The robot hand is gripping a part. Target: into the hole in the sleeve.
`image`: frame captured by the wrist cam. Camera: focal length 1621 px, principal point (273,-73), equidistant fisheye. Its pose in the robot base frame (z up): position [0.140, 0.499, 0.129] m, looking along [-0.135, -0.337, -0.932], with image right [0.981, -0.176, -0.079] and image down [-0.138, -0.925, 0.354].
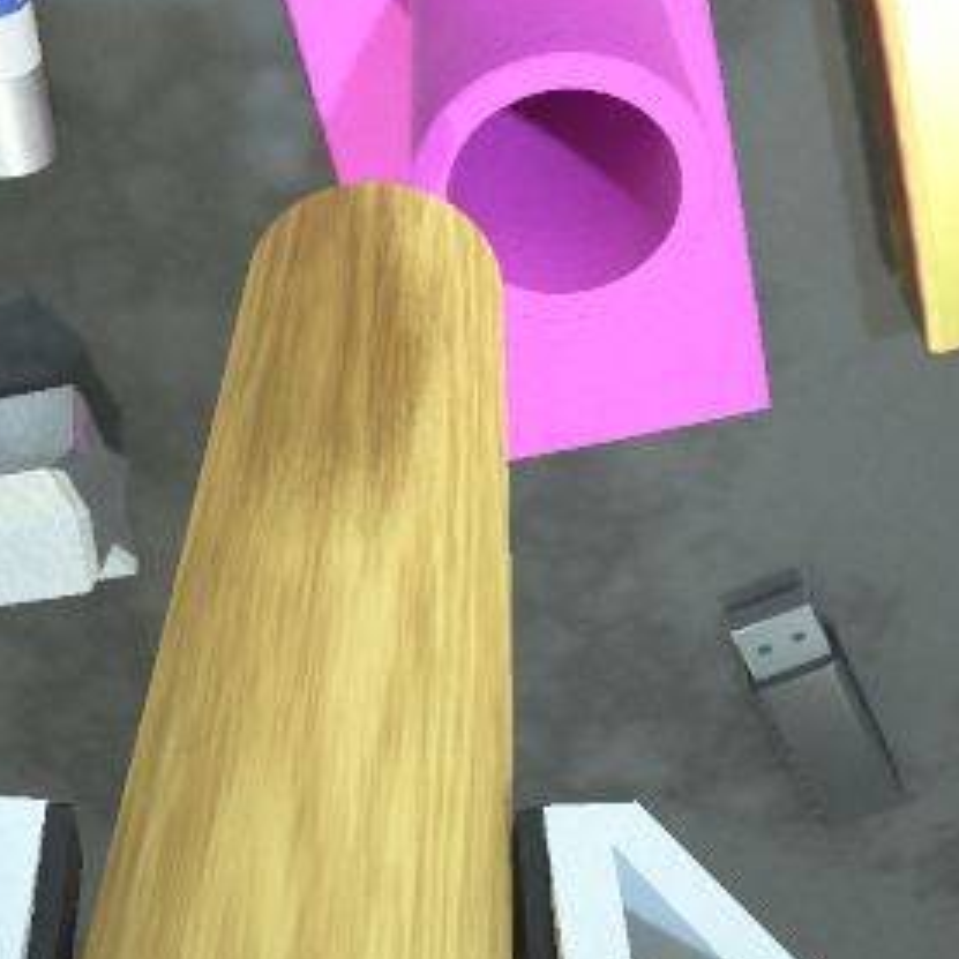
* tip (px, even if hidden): (375,284)
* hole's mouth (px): (565,195)
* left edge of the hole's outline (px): (446,203)
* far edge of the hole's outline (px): (567,293)
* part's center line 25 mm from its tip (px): (355,484)
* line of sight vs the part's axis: 32°
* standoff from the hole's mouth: 16 mm
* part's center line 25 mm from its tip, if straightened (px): (365,493)
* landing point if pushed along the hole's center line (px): (380,185)
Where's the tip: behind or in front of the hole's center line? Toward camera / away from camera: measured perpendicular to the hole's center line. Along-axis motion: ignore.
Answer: in front
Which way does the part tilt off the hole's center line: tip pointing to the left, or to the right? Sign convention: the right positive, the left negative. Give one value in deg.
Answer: 1
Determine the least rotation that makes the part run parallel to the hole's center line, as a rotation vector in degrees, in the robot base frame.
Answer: [2, 1, 0]
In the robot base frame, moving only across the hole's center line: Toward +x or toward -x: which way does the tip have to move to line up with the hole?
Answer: +x
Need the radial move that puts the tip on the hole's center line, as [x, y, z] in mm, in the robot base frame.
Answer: [15.7, -3.3, 0.0]
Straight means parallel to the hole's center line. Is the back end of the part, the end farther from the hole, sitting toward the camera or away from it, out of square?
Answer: Toward the camera
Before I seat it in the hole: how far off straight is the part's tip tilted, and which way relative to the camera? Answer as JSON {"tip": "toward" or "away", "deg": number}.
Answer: {"tip": "away", "deg": 2}
